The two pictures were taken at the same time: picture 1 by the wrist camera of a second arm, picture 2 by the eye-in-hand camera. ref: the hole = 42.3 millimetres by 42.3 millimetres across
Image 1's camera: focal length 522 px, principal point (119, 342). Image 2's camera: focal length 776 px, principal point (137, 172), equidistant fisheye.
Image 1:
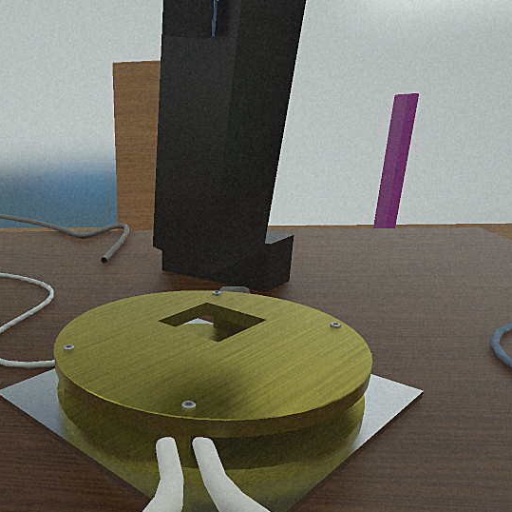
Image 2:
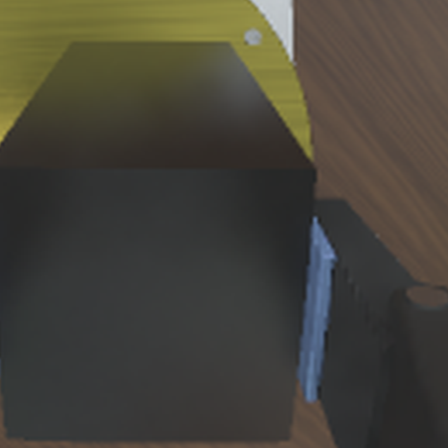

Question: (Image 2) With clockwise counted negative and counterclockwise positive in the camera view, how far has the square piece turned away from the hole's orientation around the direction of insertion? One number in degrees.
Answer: -2°
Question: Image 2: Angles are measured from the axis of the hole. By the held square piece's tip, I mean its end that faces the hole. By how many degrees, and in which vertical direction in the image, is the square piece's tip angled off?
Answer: 9° up
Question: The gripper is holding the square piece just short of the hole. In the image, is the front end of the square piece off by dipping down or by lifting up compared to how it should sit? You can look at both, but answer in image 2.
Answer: up
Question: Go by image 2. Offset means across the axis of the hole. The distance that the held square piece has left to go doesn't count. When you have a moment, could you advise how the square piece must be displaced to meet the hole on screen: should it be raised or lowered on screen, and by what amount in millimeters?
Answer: Lowered, 4.6 mm
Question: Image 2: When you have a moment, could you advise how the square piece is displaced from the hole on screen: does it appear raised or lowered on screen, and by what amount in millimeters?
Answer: Raised, 4.6 mm
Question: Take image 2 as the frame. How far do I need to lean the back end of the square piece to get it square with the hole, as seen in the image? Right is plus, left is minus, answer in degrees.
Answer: 5°
